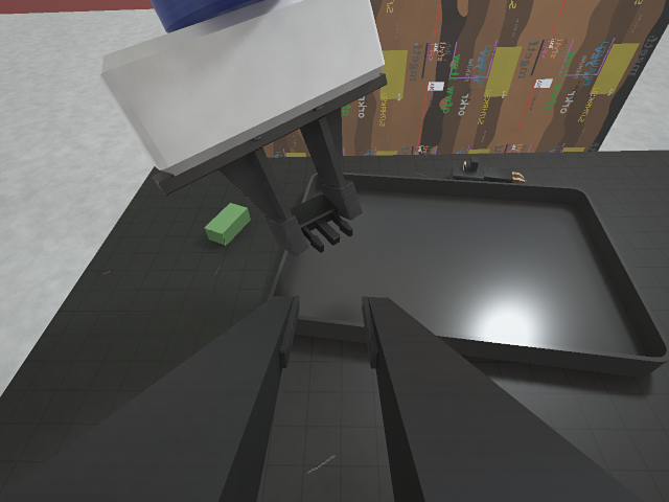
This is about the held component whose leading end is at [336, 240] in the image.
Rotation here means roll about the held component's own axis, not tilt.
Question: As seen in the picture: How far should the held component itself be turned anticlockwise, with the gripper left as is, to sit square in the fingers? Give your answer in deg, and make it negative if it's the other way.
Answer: 6

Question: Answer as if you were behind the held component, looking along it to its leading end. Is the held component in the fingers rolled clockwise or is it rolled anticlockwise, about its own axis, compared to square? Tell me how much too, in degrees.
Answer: 6° anticlockwise
